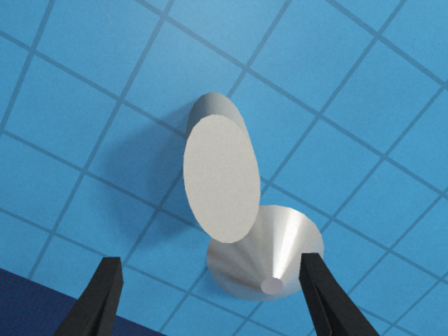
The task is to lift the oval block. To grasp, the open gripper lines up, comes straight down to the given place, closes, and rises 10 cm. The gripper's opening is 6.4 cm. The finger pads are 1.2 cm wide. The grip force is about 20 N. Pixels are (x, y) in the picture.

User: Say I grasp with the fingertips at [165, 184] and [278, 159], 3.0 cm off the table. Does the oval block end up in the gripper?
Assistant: Yes
